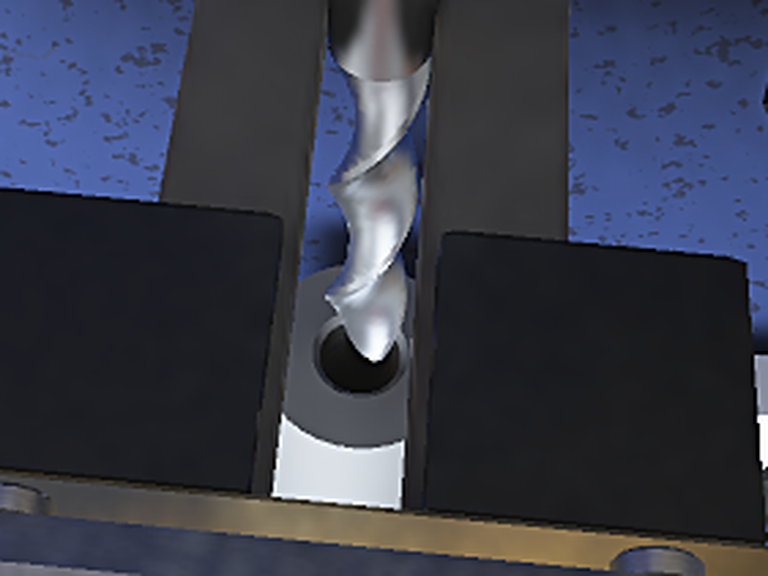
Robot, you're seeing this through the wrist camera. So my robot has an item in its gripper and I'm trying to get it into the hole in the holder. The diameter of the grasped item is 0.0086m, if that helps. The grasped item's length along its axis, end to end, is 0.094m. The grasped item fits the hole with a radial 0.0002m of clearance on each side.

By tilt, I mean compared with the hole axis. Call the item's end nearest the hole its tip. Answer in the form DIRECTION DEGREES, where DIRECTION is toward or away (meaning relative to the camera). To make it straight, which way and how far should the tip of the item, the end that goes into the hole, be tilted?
toward 2
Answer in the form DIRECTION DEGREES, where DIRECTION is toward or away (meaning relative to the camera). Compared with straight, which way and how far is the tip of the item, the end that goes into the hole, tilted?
away 2
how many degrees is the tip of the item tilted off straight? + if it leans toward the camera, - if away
-2°
